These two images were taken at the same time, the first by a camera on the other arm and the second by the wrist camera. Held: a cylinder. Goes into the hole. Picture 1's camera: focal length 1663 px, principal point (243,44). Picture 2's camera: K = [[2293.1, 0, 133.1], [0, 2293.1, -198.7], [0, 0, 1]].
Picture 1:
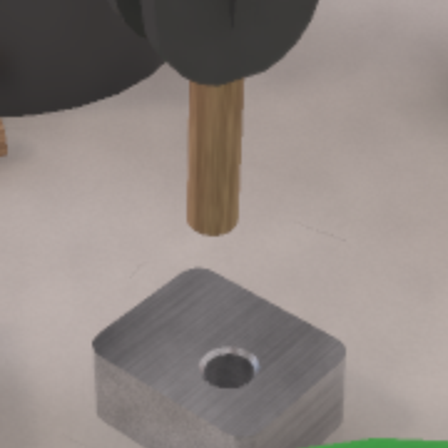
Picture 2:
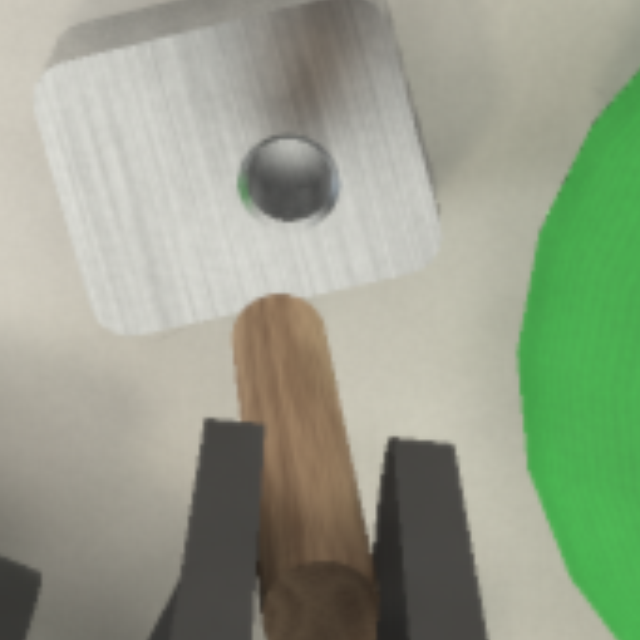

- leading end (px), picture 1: (212,218)
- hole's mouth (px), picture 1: (229,367)
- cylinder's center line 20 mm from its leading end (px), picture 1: (216,106)
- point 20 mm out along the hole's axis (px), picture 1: (228,262)
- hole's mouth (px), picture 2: (288,183)
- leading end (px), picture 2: (279,338)
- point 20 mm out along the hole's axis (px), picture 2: (284,264)
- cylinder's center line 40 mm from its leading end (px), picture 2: (322,614)
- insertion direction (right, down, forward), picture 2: [0.08, -0.16, 0.98]
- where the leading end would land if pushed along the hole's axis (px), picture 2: (286,211)
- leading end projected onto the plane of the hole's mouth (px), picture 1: (213,373)
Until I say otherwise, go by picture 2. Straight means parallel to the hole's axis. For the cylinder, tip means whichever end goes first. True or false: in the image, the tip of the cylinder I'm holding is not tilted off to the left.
False
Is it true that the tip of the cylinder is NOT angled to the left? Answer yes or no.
no
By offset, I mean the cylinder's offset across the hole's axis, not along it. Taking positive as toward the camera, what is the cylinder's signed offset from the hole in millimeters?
-2.6 mm
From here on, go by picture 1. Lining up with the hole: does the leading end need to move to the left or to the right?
right
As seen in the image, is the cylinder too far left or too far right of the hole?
Too far left
